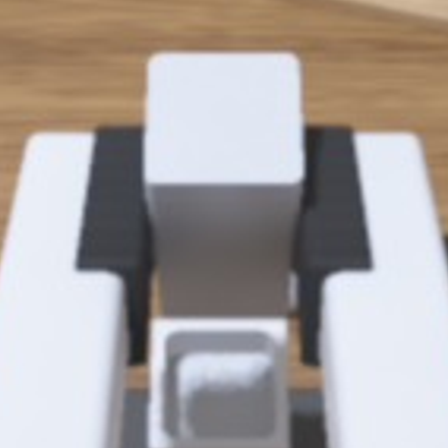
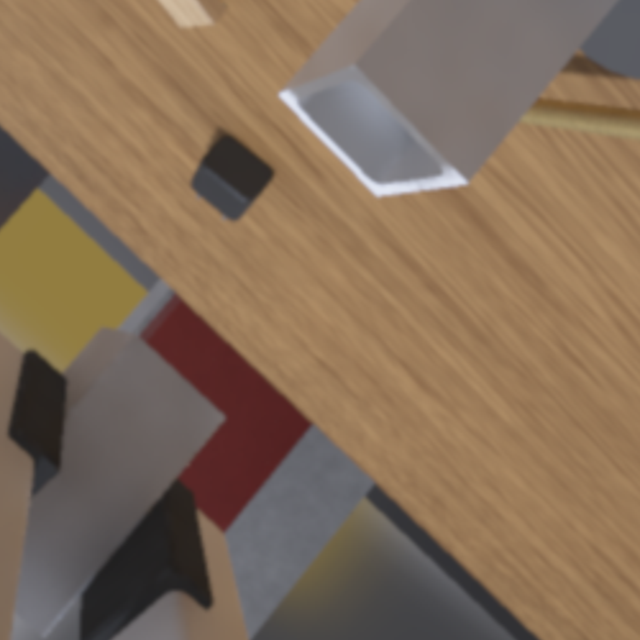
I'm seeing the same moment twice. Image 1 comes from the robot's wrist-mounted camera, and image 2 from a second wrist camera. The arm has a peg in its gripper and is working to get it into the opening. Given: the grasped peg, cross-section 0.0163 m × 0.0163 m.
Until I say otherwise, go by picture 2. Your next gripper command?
Shift the peg 0.8 mm to the right. Then guide it straight in.
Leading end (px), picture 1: (224, 261)
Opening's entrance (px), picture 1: (219, 383)
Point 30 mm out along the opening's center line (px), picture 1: (218, 304)
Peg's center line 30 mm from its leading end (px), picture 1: (223, 139)
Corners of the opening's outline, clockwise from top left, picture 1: (164, 330), (274, 330), (277, 438), (161, 438)
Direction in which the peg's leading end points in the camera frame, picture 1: [0.00, 0.55, 0.84]
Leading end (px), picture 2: (160, 370)
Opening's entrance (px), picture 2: (366, 136)
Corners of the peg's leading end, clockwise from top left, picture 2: (99, 326), (135, 333), (228, 419), (182, 402)
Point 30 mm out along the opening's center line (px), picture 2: (228, 299)
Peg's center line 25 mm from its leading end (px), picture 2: (35, 518)
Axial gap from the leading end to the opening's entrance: 43.2 mm
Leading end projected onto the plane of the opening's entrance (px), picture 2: (362, 132)
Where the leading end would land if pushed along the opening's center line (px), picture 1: (224, 382)
